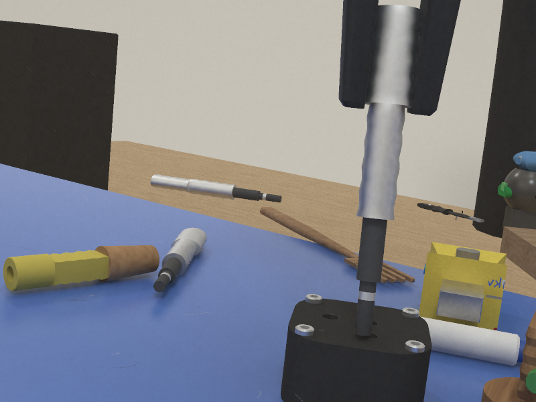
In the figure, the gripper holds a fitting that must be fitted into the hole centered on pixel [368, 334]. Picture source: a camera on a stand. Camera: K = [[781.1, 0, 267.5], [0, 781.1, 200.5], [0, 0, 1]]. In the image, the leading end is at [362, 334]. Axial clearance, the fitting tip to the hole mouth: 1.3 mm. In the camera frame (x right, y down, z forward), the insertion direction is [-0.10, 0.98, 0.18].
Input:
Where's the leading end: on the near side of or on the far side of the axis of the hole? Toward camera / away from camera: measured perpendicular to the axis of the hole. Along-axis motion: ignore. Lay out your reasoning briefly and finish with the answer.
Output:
Leading end at [362, 334], hole at [368, 334]
Gap along the axis ≈ 1.3 mm
Pushed straight in, it lands at [362, 338]
Its miss has a component of 4.8 px to the near side
Scale that way ≈ 1.1 px/mm
Offset = 4.8 / 1.1 = 4.4 mm
=> near side

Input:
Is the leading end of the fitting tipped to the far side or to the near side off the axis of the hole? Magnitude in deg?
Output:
9° to the near side

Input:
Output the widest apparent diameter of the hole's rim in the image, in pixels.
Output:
18

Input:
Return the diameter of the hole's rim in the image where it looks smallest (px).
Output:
6

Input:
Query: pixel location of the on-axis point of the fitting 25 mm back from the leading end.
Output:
[371, 250]

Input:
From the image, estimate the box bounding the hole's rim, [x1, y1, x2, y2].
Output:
[359, 331, 377, 337]

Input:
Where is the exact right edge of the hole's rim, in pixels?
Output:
[377, 336]

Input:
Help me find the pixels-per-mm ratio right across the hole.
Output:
3.3

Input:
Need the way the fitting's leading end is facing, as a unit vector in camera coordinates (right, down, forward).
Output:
[-0.10, 0.99, 0.02]

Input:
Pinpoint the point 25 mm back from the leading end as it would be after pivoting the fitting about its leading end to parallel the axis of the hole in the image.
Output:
[373, 252]
